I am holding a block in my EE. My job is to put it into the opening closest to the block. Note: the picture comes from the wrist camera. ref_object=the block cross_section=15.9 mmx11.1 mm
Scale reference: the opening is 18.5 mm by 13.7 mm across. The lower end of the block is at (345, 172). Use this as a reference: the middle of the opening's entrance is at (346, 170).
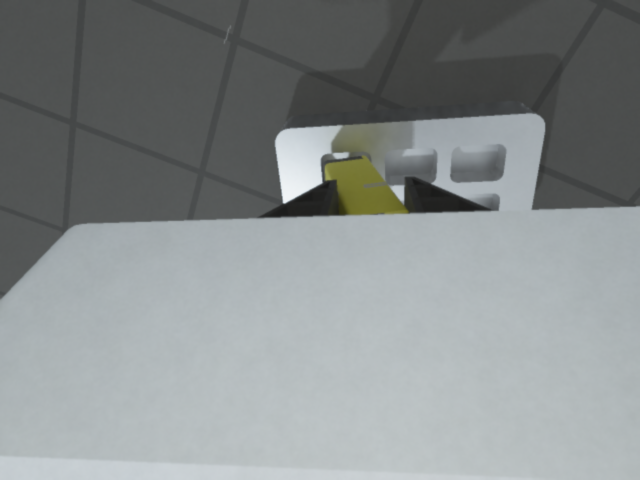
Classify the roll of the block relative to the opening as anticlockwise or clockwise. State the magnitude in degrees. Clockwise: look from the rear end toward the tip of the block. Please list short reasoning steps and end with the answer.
Across its tip, its midline runs from (325, 174) to (365, 169)
Matched to the opening, that would run from (325, 174) to (365, 169)
So it's rolled about 0°
Answer: 0 degrees

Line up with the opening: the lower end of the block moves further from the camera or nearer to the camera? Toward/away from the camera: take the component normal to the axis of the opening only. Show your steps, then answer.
Tip at (345, 172), opening at (346, 170)
Gap along the axis ≈ 4.0 mm
Pushed straight in, it lands at (346, 168)
Its miss has a component of 2.5 px nearer to the camera
Scale that way ≈ 2.58 px/mm
Offset = 2.5 / 2.58 = 1.0 mm
Answer: further

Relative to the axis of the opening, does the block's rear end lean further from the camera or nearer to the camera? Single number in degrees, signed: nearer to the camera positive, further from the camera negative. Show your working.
Tip at (345, 172)
30 mm back along its center line: (365, 206)
If it were straight, that would be at (341, 208)
The difference has a component of 3.5 px nearer to the camera
At about 3.03 px/mm, that's 3.5 / 3.03 = 1.2 mm
Its rear end leans asin(1.2 / 30) = 2° that way, so its tip points further from the camera
Answer: +2

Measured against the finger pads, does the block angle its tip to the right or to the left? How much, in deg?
left, 14 degrees

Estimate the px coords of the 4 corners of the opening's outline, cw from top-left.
(319, 154), (371, 151), (372, 186), (322, 188)

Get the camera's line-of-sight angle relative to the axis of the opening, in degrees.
21 degrees

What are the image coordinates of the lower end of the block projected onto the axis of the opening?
(345, 174)
